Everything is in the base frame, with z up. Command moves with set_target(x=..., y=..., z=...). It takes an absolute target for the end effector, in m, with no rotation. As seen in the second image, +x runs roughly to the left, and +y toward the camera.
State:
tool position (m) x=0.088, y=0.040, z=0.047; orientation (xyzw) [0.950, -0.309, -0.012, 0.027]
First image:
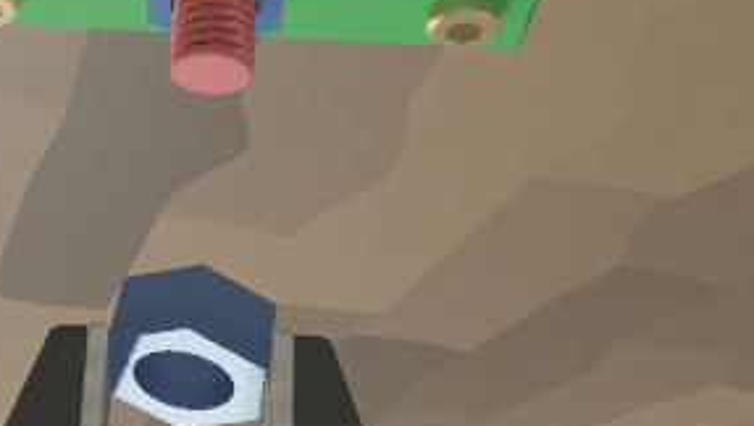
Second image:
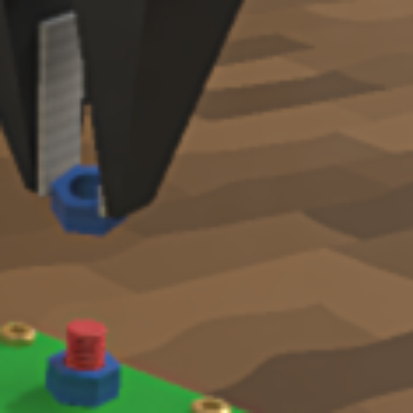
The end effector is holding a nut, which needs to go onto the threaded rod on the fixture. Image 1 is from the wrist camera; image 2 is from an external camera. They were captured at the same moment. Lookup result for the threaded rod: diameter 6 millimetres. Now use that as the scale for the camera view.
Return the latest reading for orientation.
[0.950, -0.309, -0.012, 0.027]
